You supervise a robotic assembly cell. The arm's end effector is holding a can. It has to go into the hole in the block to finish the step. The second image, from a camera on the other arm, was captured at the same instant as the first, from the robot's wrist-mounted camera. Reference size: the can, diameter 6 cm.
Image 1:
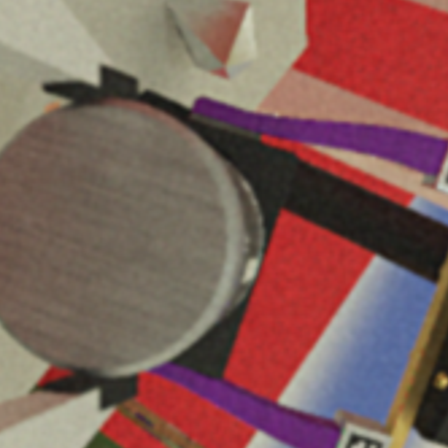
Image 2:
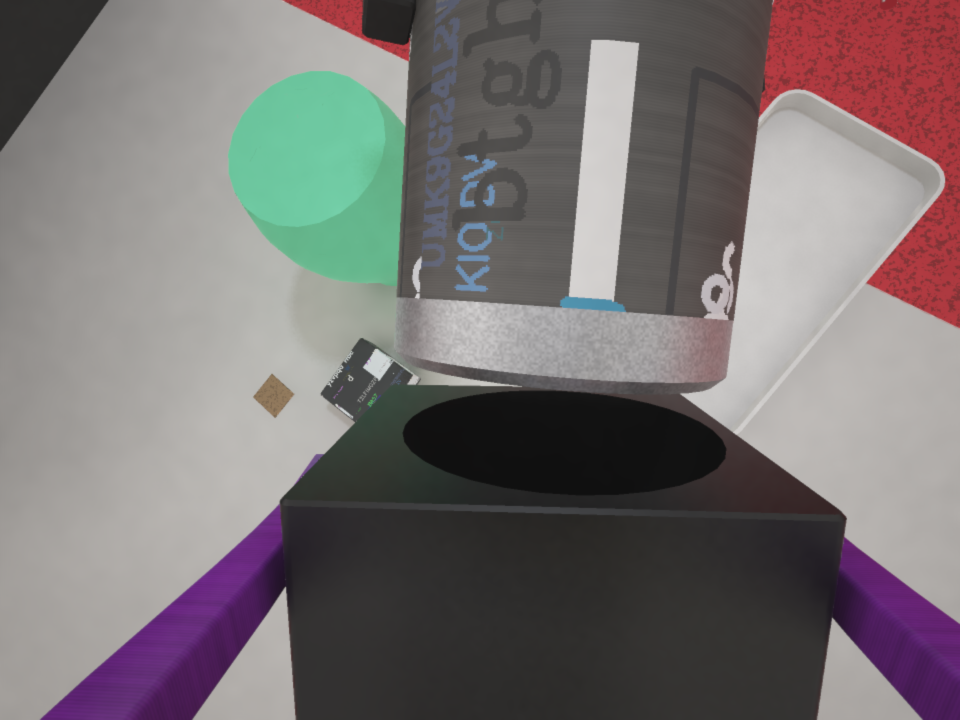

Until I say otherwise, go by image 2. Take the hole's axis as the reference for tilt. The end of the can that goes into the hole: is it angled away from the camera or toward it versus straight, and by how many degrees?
Toward the camera, 5°
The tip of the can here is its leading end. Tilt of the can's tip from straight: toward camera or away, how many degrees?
Toward, 5°
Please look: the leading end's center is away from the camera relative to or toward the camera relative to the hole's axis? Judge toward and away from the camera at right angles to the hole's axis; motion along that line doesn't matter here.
Toward
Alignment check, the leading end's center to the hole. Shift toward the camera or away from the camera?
Away
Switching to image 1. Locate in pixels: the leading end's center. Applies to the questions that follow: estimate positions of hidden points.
[165, 237]
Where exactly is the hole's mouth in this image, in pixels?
[159, 224]
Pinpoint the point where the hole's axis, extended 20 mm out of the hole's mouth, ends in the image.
[149, 228]
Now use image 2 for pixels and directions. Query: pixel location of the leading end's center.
[552, 367]
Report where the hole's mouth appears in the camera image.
[557, 427]
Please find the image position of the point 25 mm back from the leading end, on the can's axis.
[563, 234]
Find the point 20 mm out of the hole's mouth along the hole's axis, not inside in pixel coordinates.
[560, 330]
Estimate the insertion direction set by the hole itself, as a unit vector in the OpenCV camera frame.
[0.00, 0.98, 0.18]
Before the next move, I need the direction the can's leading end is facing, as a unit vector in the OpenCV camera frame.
[-0.07, 0.99, 0.10]
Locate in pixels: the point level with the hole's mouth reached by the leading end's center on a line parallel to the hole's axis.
[550, 434]
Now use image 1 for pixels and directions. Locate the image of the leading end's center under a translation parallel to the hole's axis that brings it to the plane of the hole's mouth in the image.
[171, 233]
